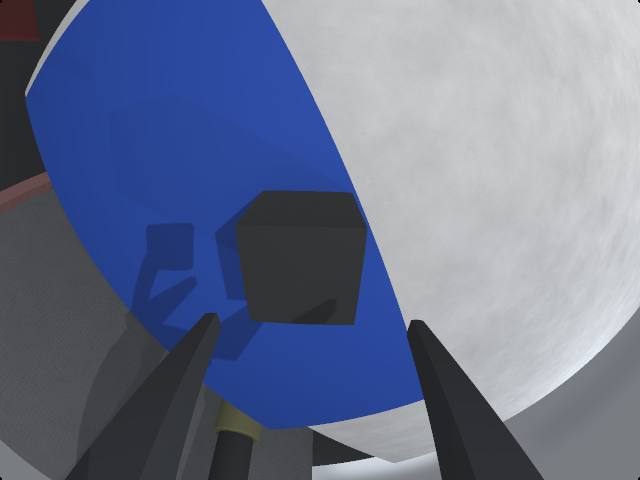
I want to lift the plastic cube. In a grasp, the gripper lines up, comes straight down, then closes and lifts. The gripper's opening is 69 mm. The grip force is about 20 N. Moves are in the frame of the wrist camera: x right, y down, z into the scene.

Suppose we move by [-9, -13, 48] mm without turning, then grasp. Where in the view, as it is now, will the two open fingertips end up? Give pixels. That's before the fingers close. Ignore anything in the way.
[237, 268] and [364, 273]

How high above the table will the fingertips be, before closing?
54 mm

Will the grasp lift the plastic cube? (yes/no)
yes
